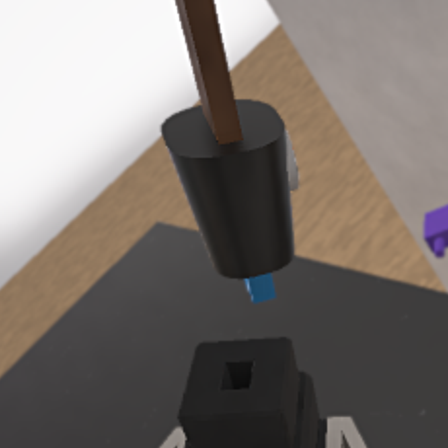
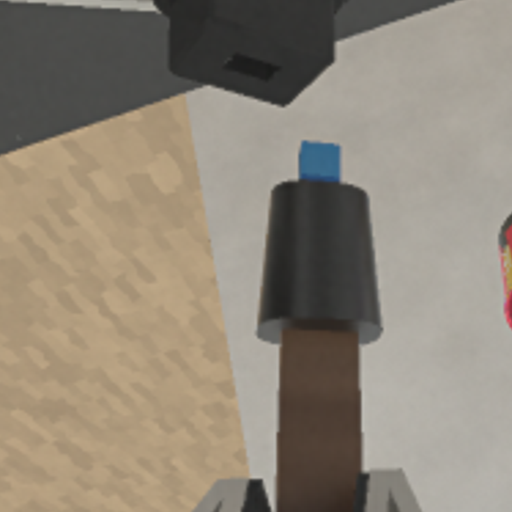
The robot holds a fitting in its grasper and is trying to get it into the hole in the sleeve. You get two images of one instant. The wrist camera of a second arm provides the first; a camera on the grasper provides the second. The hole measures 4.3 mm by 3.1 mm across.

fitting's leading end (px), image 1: (261, 291)
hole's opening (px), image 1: (237, 374)
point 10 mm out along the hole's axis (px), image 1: (215, 301)
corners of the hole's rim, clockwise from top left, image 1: (225, 361), (253, 359), (248, 387), (219, 389)
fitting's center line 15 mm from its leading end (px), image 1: (232, 168)
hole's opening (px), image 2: (251, 68)
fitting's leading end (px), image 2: (319, 147)
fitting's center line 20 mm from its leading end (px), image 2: (319, 341)
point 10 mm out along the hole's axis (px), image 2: (251, 168)
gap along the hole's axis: 4.7 mm
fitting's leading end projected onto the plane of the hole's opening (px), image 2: (319, 104)
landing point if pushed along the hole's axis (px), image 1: (268, 323)
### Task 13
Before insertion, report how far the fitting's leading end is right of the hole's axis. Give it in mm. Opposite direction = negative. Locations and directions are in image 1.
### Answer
4.8
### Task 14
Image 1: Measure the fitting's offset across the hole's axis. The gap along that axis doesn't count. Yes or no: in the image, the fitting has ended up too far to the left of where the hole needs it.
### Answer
No
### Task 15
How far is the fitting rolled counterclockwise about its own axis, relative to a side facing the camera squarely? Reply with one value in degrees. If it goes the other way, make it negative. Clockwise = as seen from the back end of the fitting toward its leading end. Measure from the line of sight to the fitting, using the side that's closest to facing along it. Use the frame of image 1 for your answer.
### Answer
6
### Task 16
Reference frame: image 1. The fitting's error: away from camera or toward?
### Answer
Away from the camera.
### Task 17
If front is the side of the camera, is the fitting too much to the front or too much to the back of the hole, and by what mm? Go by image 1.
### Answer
Too much to the back, 7.3 mm.
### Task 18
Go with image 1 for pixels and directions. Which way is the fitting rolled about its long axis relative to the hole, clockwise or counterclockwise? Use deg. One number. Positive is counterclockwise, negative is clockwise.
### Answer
20
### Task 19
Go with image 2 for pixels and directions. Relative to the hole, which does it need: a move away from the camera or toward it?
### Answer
toward
